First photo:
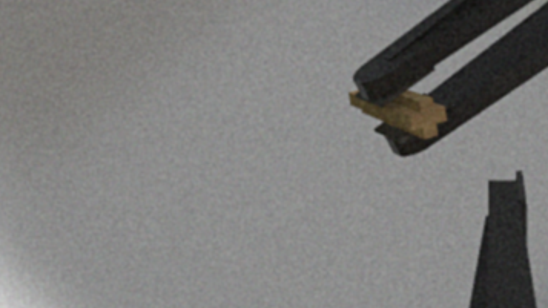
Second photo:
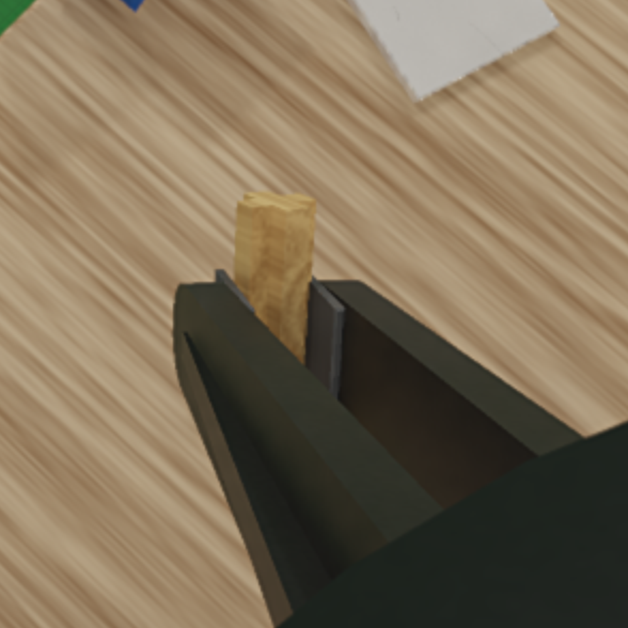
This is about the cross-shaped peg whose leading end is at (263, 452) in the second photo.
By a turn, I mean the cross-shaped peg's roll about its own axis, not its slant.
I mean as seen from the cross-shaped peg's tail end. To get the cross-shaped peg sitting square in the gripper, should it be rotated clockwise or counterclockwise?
Clockwise
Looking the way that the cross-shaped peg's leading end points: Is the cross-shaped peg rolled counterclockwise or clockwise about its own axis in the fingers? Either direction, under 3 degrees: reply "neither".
Counterclockwise
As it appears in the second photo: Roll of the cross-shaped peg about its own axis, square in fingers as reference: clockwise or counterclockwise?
Counterclockwise
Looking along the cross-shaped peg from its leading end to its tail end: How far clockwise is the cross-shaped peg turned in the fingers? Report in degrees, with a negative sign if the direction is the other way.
20
